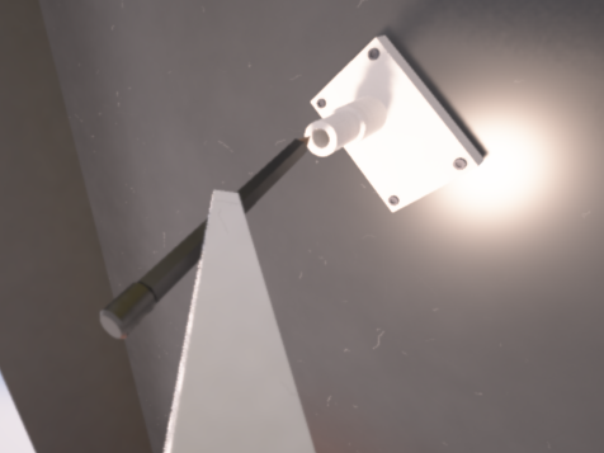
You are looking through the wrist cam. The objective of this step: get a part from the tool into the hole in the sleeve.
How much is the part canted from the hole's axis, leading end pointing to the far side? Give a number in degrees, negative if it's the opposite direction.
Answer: 7
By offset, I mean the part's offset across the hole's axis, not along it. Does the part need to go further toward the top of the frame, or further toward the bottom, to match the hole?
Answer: Further toward the bottom
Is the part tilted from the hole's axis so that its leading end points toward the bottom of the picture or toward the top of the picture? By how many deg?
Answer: 10° up
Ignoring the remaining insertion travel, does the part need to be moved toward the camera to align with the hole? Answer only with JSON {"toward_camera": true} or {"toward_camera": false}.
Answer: {"toward_camera": true}
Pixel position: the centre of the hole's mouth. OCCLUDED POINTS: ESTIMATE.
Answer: (320, 138)
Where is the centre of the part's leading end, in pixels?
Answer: (309, 136)
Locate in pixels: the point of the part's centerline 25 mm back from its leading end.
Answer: (287, 157)
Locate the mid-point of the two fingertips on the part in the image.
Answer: (222, 207)
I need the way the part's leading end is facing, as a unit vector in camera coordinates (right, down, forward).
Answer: [0.53, -0.47, 0.70]
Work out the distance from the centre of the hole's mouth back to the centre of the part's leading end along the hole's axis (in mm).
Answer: 1.1
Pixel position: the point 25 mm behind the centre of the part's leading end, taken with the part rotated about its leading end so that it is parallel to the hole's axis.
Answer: (277, 151)
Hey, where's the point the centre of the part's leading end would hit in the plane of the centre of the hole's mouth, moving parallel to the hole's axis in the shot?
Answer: (311, 136)
